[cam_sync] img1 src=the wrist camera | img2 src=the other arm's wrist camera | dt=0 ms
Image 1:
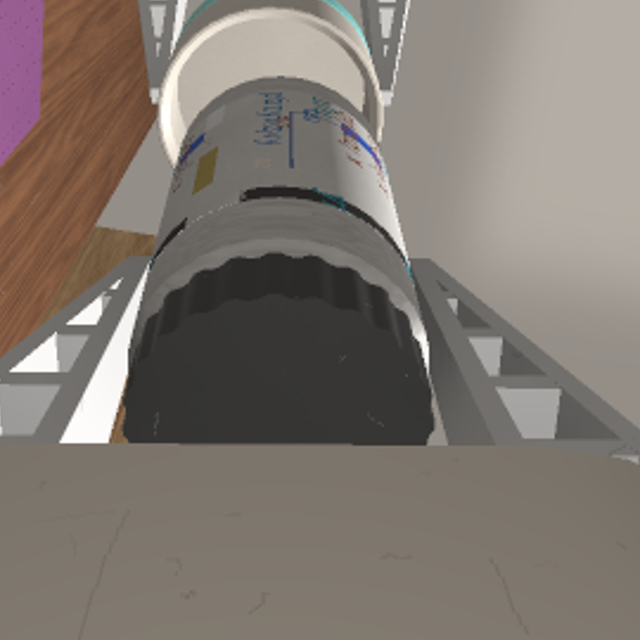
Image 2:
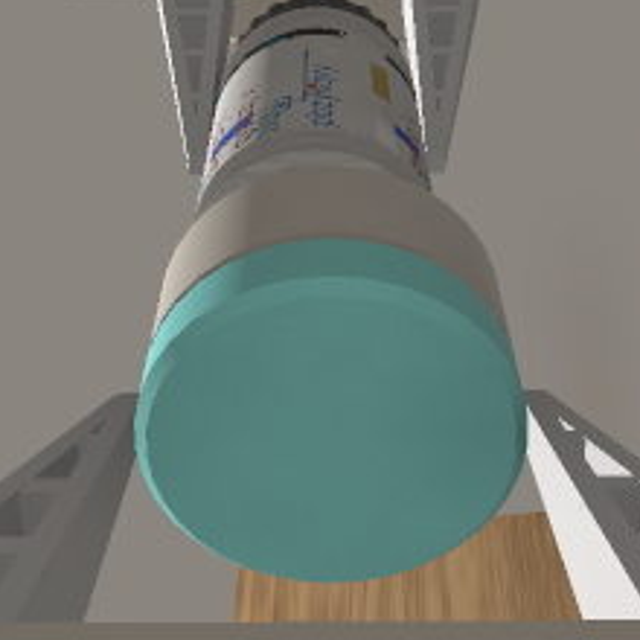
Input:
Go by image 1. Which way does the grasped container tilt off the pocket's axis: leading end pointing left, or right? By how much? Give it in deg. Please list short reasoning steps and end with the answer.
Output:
Leading end at [280, 173]
50 mm back along its center line: [279, 278]
If it were straight, that would be at [279, 278]
The difference has a component of 0.0 px left
At about 5.29 px/mm, that's 0.0 / 5.29 = 0.0 mm
Its rear end leans asin(0.0 / 50) = 0° that way
Answer: 0°
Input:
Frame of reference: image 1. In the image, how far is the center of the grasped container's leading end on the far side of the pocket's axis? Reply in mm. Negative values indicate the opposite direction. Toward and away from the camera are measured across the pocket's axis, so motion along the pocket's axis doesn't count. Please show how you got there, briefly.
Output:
Image 1: leading end at [280, 173], pocket at [270, 120]
Image 2: leading end at [315, 273], pocket at [330, 320]
Let g be the gap along the axis, d the offset away from image 1's camera, and s the offset to the right in image 1
s ≈ 2.9 mm
In image 1 it looks 12.1 mm out along the axis: 0.35 g + 0.94 d - 0.02 s = 12.1
In image 2 it looks 9.1 mm out along the axis: 0.55 g - 0.84 d - 0.01 s = 9.1
Solving: g = 23.2 mm, d = 4.3 mm
Answer: 4.3
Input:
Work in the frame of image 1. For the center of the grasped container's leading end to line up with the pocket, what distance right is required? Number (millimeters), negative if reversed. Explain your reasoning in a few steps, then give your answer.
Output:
Leading end at [280, 173], pocket at [270, 120]
Gap along the axis ≈ 23.3 mm
Pushed straight in, it lands at [280, 137]
Its miss has a component of 11.1 px right
Scale that way ≈ 3.88 px/mm
Offset = 11.1 / 3.88 = 2.9 mm
Answer: -2.9
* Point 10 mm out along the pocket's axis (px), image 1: [269, 135]
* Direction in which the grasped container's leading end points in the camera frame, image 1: [0.00, -0.48, 0.88]
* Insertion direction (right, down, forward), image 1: [0.00, -0.48, 0.88]
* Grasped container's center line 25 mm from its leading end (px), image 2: [316, 211]
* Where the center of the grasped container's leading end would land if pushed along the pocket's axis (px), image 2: [314, 342]
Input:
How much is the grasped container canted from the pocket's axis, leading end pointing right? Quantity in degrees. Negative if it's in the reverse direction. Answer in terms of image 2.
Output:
0
